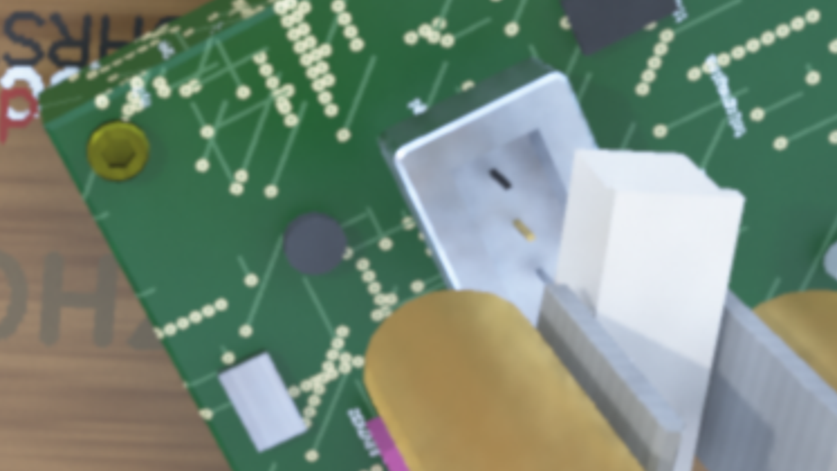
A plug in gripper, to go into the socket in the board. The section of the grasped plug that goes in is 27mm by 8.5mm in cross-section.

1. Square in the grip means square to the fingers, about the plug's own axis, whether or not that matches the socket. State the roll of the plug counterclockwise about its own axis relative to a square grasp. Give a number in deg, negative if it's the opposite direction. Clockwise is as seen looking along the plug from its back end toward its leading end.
0
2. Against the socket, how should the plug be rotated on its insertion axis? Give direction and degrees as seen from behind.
Anticlockwise 30°
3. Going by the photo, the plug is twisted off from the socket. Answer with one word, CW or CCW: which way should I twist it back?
CCW
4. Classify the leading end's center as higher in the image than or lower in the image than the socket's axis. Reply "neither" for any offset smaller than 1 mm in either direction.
Higher
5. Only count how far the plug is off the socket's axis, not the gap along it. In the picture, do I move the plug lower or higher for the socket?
Move it lower in the picture.
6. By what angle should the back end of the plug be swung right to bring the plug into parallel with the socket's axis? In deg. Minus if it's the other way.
8
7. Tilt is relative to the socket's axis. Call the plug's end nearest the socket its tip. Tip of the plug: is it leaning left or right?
Right.
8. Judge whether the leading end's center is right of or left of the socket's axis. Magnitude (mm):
1 mm left
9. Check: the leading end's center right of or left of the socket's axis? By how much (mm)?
1 mm left
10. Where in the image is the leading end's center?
(603, 300)
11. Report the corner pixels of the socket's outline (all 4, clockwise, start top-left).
(449, 171), (538, 127), (643, 361), (557, 400)
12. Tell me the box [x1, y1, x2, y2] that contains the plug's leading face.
[529, 148, 681, 443]
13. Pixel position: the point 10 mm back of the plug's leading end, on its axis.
(631, 342)
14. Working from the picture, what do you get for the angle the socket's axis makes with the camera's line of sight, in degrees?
28
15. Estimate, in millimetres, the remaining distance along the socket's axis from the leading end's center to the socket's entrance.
16 mm
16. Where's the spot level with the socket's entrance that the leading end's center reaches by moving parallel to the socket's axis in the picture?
(539, 238)
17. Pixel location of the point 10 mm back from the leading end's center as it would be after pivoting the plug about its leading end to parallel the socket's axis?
(649, 344)
